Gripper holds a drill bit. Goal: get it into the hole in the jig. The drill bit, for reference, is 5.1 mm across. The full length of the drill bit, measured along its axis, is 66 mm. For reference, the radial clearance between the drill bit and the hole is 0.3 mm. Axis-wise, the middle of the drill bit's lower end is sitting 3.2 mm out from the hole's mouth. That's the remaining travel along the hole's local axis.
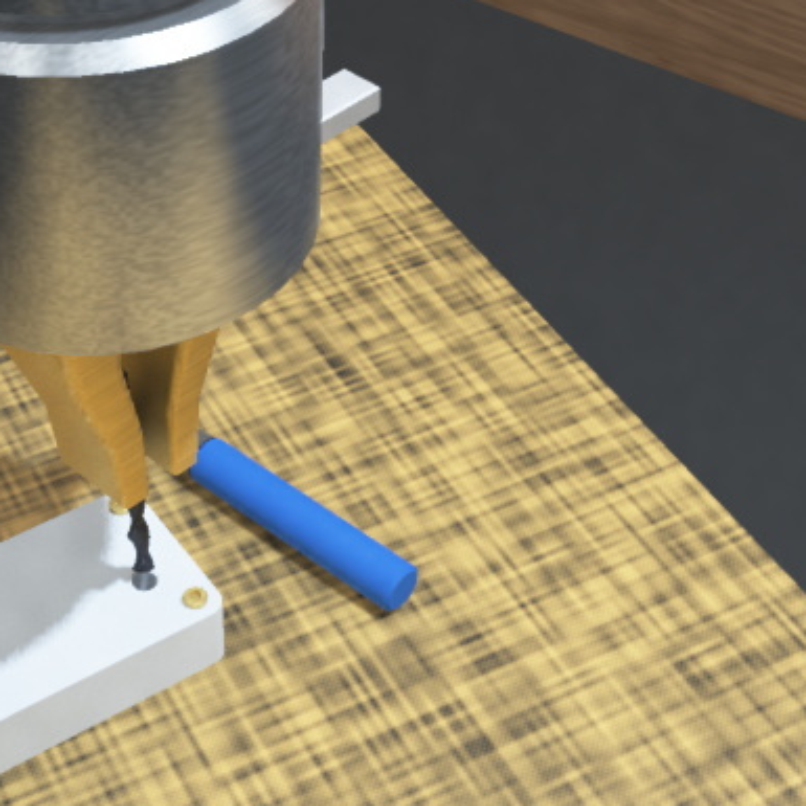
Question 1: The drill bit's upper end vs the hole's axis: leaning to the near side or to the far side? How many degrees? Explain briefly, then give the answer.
If it were straight, the drill bit would be seen about 41° from end-on
It's seen about 35° from end-on
Its upper end leans 41 - 35 = 6° to the near side, so its lower end points to the far side
Final answer: 6 deg to the near side
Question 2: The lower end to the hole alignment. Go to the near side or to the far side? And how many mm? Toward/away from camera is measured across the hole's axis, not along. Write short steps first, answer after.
Lower end at (143, 568), hole at (144, 579)
Gap along the axis ≈ 3.2 mm
Pushed straight in, it lands at (144, 577)
Its miss has a component of 2.1 px to the far side
Scale that way ≈ 3.36 px/mm
Offset = 2.1 / 3.36 = 0.6 mm
Final answer: 0.6 mm to the near side
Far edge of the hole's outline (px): (143, 570)
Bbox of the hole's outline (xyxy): [131, 570, 157, 589]
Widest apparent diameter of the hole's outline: 26 px
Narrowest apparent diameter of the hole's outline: 19 px
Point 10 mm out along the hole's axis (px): (141, 550)
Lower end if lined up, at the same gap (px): (143, 570)
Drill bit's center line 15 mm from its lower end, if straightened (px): (138, 523)
